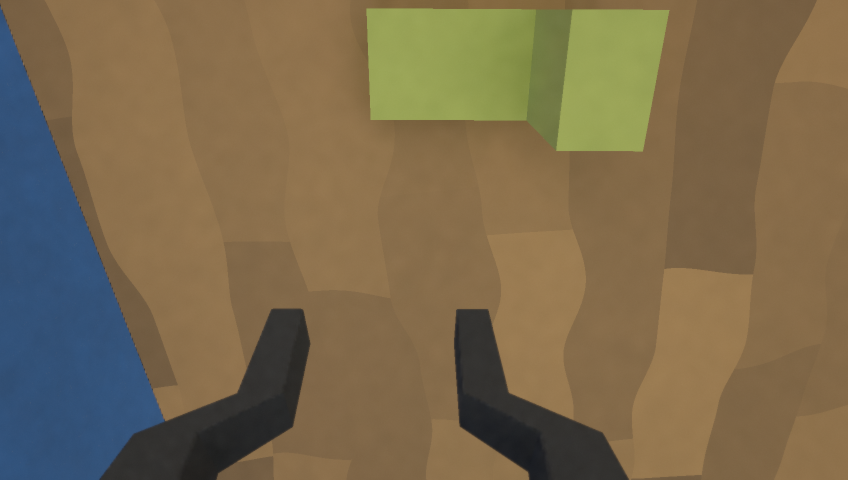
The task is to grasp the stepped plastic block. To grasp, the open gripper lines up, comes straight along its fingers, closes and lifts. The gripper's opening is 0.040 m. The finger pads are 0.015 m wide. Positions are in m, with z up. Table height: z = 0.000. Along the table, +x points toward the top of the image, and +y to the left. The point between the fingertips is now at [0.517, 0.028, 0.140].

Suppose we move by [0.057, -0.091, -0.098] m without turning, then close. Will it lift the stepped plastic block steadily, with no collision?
No

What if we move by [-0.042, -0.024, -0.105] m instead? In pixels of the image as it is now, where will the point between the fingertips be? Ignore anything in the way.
[447, 277]

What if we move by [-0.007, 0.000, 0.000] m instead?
[382, 349]
